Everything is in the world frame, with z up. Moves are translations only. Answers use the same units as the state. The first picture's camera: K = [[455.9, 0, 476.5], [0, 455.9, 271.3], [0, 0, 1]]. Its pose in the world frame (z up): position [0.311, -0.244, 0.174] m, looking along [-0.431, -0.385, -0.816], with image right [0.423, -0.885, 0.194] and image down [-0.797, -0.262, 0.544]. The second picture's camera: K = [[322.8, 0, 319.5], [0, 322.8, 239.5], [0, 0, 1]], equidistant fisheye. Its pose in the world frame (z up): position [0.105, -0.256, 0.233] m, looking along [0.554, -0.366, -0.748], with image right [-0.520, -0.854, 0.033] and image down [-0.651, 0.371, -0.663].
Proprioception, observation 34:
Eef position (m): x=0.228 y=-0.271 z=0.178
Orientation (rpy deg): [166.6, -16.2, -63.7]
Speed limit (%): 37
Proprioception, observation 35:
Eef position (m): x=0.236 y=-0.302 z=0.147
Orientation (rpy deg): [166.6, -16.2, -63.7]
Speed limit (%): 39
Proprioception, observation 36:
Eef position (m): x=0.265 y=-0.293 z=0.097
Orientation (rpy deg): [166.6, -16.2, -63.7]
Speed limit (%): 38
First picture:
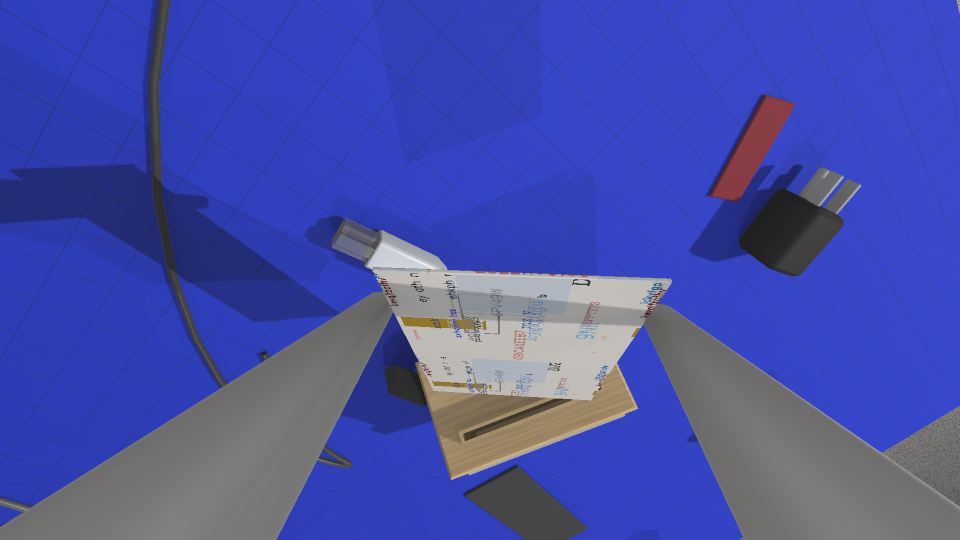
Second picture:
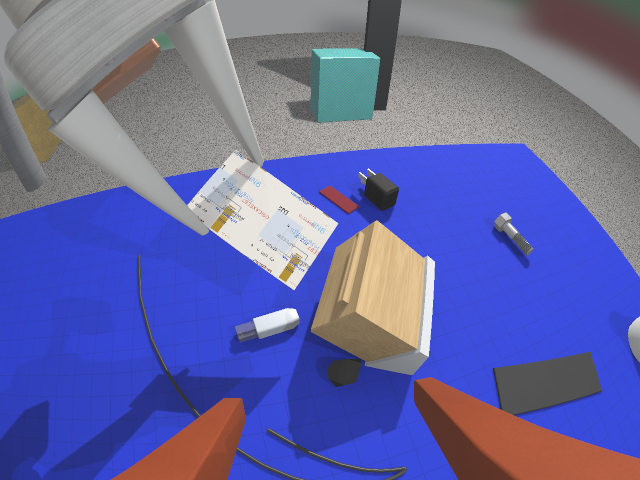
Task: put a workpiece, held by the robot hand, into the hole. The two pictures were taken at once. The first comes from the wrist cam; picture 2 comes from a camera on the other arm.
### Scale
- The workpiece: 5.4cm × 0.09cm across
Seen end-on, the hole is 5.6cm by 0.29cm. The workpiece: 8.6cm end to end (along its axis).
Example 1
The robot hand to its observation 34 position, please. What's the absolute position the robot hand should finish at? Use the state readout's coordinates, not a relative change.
x=0.228 y=-0.271 z=0.178
